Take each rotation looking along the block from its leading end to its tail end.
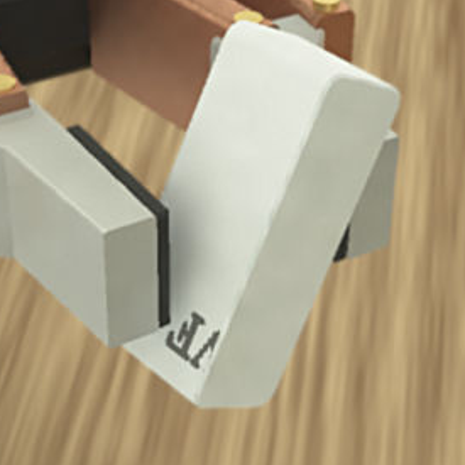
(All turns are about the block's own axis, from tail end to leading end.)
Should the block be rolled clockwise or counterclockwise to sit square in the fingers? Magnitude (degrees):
28 degrees counterclockwise

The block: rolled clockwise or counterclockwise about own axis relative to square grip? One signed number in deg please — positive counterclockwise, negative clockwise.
-28
